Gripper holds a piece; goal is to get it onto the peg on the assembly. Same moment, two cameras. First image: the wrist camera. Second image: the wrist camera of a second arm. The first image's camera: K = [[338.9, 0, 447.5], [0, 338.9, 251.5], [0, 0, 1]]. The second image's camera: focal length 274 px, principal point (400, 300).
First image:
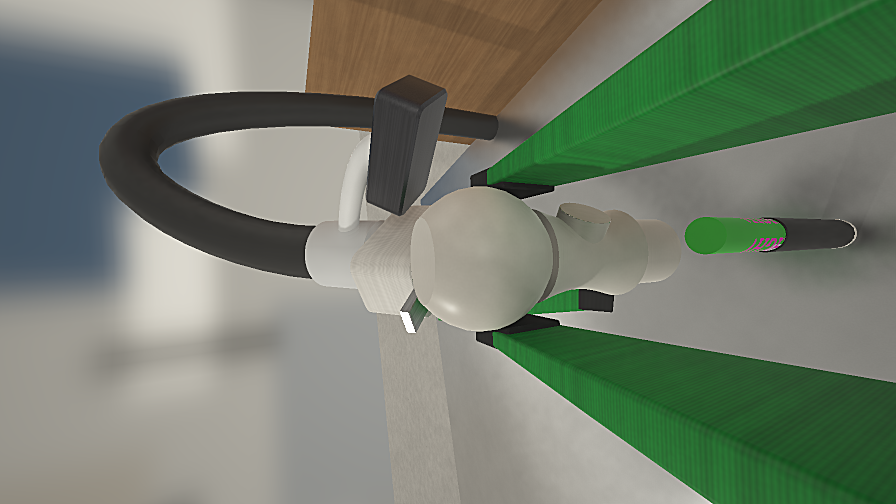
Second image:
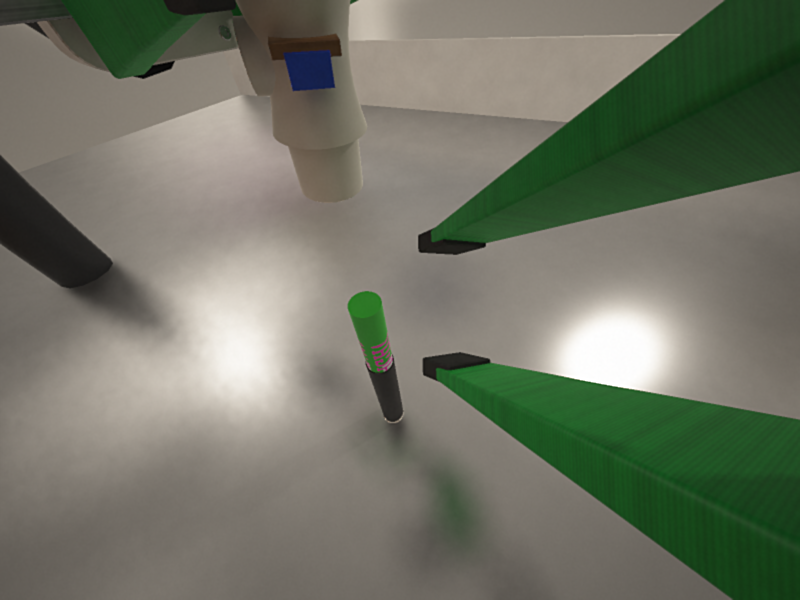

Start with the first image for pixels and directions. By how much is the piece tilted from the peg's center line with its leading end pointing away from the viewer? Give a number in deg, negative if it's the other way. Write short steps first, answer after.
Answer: Leading end at (650, 250)
50 mm back along its center line: (536, 255)
If it were straight, that would be at (547, 255)
The difference has a component of 12.0 px away from the viewer
At about 2.26 px/mm, that's 12.0 / 2.26 = 5.3 mm
Its back end leans asin(5.3 / 50) = 6° that way, so its leading end points toward the viewer
So: -6

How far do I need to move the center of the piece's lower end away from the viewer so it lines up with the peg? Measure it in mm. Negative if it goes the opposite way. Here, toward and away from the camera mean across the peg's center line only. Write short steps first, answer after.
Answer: The first image: leading end at (650, 250), peg at (704, 235)
The second image: leading end at (332, 185), peg at (364, 303)
Let g be the gap along the axis, d the offset away from the first image's camera, and s the offset downward in the first image
s ≈ 5.5 mm
In the first image it looks 15.7 mm out along the axis: 0.44 g + 0.9 d - 0.03 s = 15.7
In the second image it looks 46.2 mm out along the axis: 0.66 g - 0.65 d + 0.37 s = 46.2
Solving: g = 56.9 mm, d = -10.2 mm
So: 10.2

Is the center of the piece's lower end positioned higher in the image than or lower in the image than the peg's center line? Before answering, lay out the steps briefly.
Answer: Leading end at (650, 250), peg at (704, 235)
Gap along the axis ≈ 56.9 mm
Pushed straight on, it lands at (730, 247)
Its miss has a component of 12.1 px toward the bottom of the picture
Scale that way ≈ 2.19 px/mm
Offset = 12.1 / 2.19 = 5.5 mm
So: Lower

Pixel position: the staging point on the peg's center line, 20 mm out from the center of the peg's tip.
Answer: (679, 236)

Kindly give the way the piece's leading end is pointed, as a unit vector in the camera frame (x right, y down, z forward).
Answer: [0.94, -0.04, 0.35]

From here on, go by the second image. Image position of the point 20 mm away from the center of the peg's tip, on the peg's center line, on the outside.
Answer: (357, 275)

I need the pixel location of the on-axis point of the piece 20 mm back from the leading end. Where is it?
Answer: (320, 126)

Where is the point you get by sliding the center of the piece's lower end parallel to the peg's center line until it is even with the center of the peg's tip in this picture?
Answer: (360, 288)

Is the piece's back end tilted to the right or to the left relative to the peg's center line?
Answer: Right

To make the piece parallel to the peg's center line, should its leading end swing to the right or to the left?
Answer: Right
